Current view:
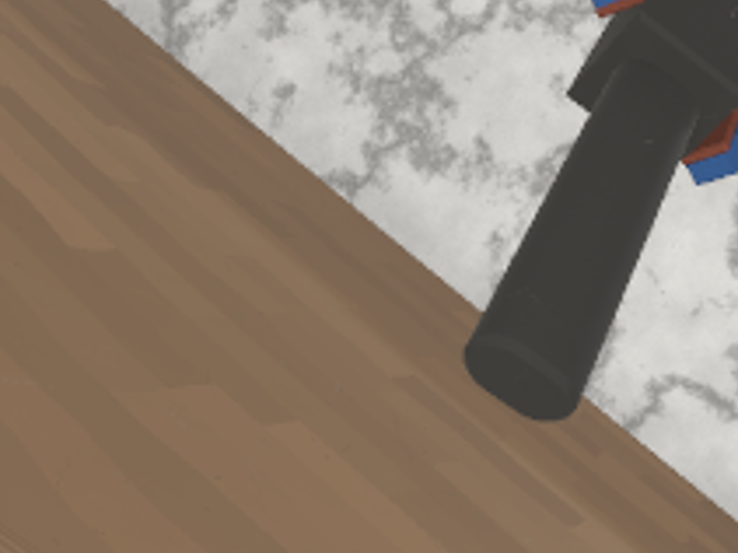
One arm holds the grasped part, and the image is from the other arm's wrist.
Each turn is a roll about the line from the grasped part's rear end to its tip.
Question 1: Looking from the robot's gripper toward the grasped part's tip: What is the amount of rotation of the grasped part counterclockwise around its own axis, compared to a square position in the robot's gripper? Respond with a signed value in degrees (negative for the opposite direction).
-25
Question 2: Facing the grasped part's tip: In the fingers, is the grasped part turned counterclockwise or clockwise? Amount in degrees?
Counterclockwise, 25°
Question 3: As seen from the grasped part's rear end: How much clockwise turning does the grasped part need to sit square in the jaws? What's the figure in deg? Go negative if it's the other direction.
-25
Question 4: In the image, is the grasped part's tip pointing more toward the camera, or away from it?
Toward
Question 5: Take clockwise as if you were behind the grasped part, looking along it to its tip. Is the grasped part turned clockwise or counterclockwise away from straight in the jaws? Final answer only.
Clockwise
